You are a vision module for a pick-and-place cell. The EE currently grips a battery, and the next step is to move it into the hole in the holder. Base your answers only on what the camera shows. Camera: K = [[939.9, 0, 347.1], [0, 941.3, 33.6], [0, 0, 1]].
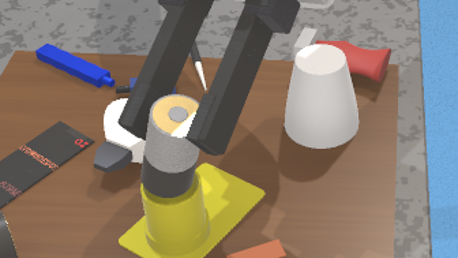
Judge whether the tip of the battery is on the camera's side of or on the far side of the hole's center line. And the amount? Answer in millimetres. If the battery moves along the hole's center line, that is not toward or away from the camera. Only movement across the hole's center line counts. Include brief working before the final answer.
Tip at (167, 176), hole at (171, 184)
Gap along the axis ≈ 8.8 mm
Pushed straight in, it lands at (168, 186)
Its miss has a component of 1.9 px towards the camera
Scale that way ≈ 1.09 px/mm
Offset = 1.9 / 1.09 = 1.7 mm
So: camera's side, 1.7 mm

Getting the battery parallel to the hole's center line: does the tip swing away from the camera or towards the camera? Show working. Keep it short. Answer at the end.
Tip at (167, 176)
50 mm back along its center line: (176, 126)
If it were straight, that would be at (157, 116)
The difference has a component of 10.6 px towards the camera
At about 1.07 px/mm, that's 10.6 / 1.07 = 9.9 mm
Its upper end leans asin(9.9 / 50) = 11° that way, so its tip points away from the camera
So: towards

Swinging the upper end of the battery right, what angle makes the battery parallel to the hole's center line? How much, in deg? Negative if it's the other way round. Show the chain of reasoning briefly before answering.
Tip at (167, 176)
50 mm back along its center line: (176, 126)
If it were straight, that would be at (157, 116)
The difference has a component of 16.3 px right
At about 1.7 px/mm, that's 16.3 / 1.7 = 9.6 mm
Its upper end leans asin(9.6 / 50) = 11° that way, so its tip points left
So: -11
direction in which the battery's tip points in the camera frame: [-0.24, 0.70, 0.67]
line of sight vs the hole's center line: 46°
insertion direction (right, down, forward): [0.00, 0.81, 0.58]
